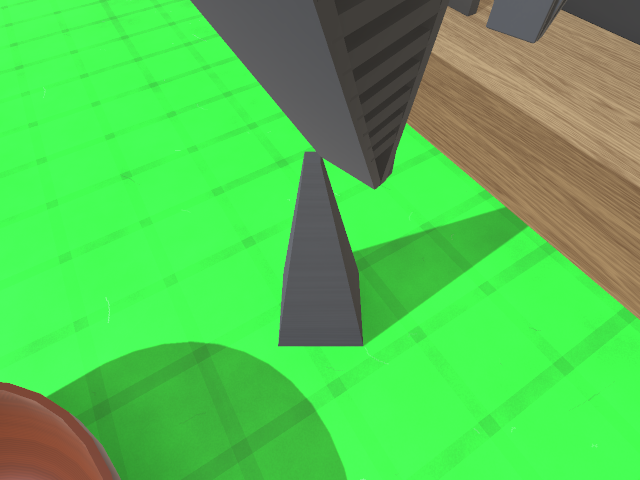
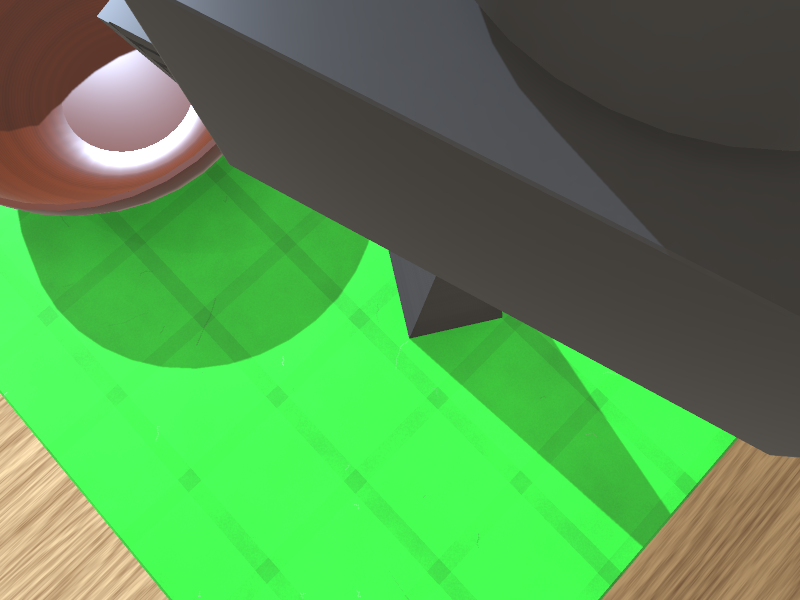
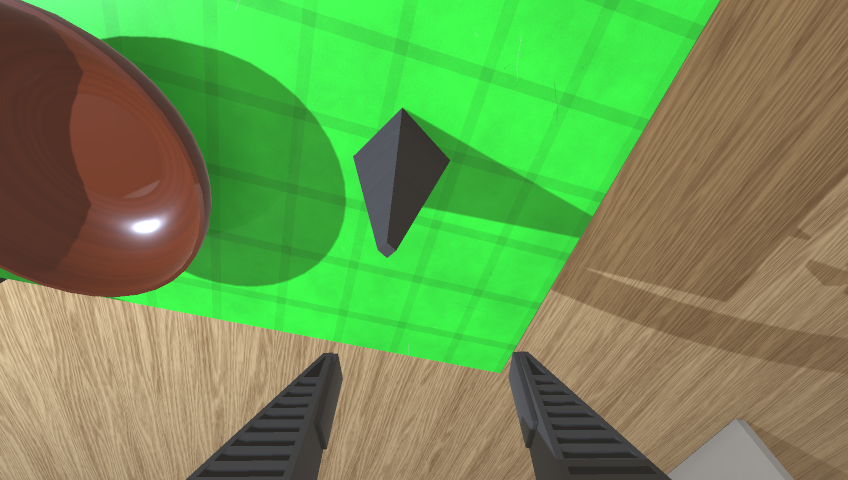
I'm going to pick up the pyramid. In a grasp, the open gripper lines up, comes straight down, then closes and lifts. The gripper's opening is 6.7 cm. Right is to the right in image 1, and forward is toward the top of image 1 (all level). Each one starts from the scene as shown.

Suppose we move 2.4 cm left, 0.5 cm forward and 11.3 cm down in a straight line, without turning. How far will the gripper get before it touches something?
About 9.4 cm

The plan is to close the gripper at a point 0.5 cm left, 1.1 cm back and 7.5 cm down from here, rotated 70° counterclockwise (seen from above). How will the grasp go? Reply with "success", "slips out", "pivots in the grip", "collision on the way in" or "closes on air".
collision on the way in

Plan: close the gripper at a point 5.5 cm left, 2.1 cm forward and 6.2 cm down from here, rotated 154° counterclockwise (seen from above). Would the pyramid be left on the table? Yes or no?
Yes

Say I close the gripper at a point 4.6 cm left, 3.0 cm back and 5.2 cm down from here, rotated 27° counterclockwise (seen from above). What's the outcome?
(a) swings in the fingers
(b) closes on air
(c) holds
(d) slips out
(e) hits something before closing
e

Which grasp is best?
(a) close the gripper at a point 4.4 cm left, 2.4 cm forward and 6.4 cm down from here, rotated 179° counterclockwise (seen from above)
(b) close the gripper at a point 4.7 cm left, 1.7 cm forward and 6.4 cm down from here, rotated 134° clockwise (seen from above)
(b)

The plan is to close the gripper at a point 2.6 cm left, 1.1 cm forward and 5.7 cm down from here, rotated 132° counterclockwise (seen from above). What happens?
It's held firmly, and lifts cleanly.

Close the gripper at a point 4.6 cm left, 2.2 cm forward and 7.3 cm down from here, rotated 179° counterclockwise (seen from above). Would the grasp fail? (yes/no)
yes

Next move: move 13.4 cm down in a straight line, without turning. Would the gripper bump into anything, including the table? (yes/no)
yes

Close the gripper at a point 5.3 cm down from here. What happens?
The fingers miss it, and close on air.

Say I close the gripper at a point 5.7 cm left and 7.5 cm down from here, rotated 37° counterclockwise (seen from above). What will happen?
The fingers miss it, and close on air.

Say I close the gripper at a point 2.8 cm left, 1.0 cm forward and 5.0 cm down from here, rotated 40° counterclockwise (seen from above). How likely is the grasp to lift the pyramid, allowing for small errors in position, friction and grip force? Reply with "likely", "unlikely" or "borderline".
likely

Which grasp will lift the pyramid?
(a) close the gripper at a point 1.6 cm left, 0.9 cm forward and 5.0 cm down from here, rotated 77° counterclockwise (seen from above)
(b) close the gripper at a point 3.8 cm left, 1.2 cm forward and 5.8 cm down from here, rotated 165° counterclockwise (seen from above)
(b)
